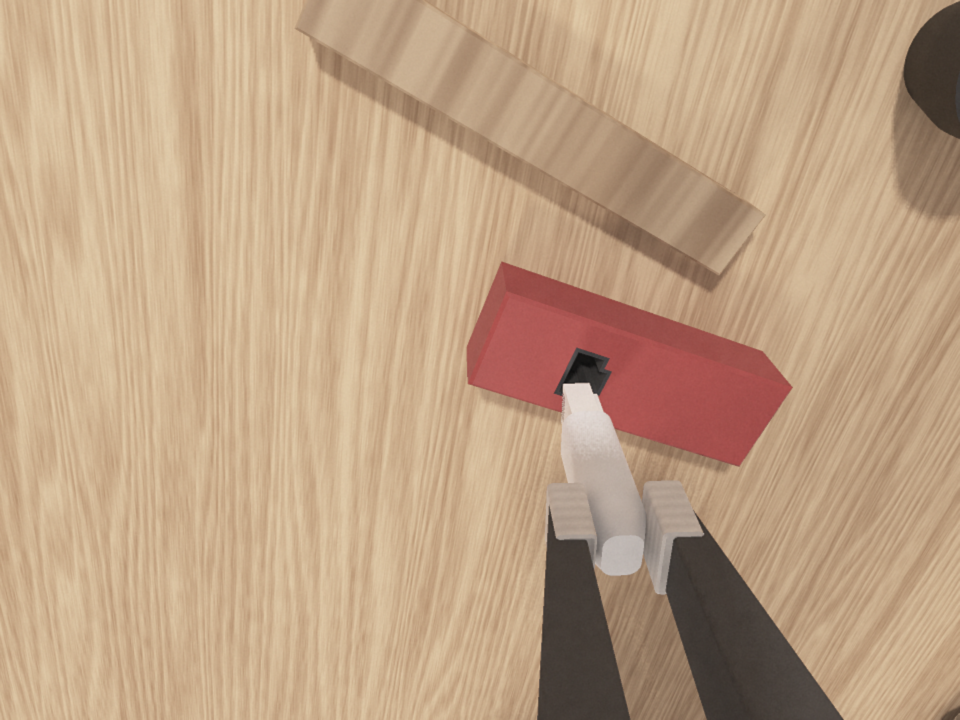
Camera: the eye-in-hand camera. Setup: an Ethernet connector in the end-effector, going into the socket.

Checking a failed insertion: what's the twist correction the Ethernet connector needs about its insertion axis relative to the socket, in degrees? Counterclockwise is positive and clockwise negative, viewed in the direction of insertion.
-21°

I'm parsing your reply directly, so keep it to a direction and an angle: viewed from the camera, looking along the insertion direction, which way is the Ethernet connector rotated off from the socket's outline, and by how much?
counterclockwise 21°

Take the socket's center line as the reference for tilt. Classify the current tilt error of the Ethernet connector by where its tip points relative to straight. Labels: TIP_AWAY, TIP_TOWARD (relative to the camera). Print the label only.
TIP_TOWARD

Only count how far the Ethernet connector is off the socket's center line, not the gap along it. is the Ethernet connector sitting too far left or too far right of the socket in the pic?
too far left

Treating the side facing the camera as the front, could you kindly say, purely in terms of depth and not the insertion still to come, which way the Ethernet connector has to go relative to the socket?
Toward the front

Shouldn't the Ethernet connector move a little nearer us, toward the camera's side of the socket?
Yes

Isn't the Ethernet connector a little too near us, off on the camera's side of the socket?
No
